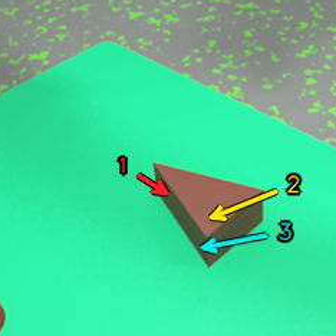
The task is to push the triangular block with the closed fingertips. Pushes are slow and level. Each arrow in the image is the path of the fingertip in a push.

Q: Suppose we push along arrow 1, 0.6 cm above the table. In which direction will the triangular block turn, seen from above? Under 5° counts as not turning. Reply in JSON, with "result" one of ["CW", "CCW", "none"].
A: {"result": "none"}

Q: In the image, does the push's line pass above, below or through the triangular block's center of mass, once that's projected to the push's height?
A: Through it

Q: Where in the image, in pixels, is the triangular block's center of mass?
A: (207, 210)
